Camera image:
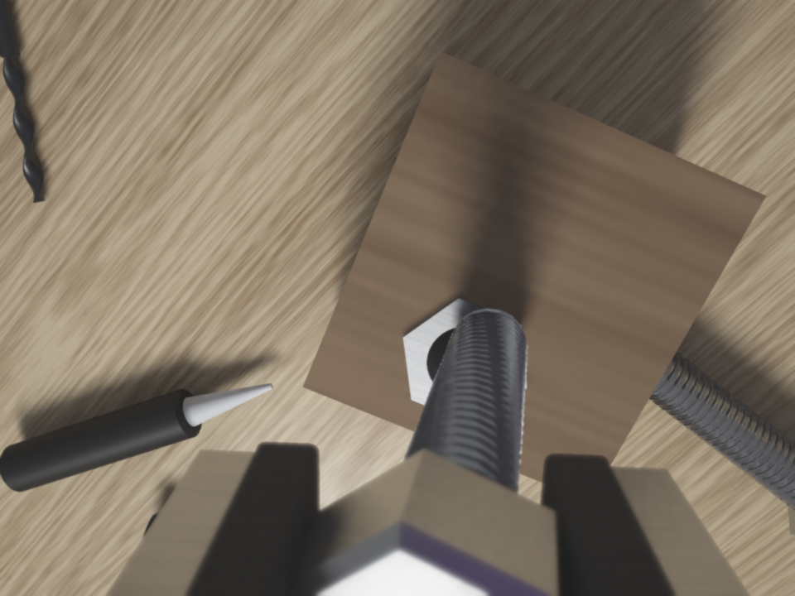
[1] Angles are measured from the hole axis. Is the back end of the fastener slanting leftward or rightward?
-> It slants leftward.

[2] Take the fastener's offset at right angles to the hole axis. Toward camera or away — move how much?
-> 5 mm away from the camera.

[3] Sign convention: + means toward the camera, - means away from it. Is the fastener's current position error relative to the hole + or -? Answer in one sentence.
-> The error is +.

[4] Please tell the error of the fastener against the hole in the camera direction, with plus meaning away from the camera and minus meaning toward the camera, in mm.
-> -5 mm

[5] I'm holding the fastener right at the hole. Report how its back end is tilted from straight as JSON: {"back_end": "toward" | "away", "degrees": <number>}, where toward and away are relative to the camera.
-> {"back_end": "toward", "degrees": 2}

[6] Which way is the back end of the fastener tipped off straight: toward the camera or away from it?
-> The back end is tipped toward the camera.

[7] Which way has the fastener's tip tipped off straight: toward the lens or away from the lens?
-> Away from the lens, by 2°.

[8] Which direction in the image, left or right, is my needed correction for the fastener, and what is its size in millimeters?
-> Left, 6 mm

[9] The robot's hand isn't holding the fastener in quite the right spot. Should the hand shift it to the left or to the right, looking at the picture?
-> It should shift it to the left.

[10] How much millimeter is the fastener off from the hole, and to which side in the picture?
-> 6 mm to the right
